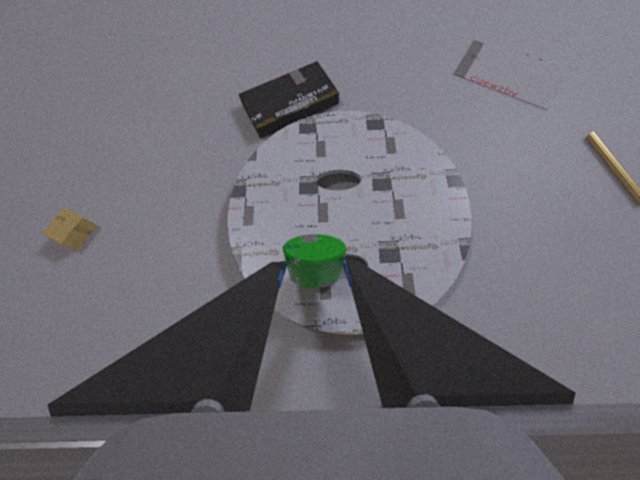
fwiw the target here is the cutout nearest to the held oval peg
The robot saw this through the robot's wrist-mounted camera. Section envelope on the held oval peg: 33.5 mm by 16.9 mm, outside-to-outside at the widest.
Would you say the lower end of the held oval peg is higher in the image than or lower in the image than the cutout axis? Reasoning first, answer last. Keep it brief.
Lower end at (314, 276), cutout at (343, 266)
Gap along the axis ≈ 3.0 mm
Pushed straight in, it lands at (315, 277)
Its miss has a component of 10.9 px toward the bottom of the picture
Scale that way ≈ 1.44 px/mm
Offset = 10.9 / 1.44 = 7.6 mm
=> Lower
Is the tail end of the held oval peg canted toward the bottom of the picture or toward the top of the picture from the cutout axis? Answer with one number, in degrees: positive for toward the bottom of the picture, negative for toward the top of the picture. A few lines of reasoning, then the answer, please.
Lower end at (314, 276)
30 mm back along its center line: (314, 260)
If it were straight, that would be at (311, 266)
The difference has a component of 6.1 px toward the top of the picture
At about 1.7 px/mm, that's 6.1 / 1.7 = 3.6 mm
Its tail end leans asin(3.6 / 30) = 7° that way, so its lower end points toward the bottom of the picture
=> -7
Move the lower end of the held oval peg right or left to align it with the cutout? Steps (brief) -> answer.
Lower end at (314, 276), cutout at (343, 266)
Gap along the axis ≈ 3.0 mm
Pushed straight in, it lands at (315, 277)
Its miss has a component of 28.1 px left
Scale that way ≈ 1.46 px/mm
Offset = 28.1 / 1.46 = 19.2 mm
=> Right
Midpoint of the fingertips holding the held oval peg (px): (314, 263)
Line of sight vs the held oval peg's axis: 18°
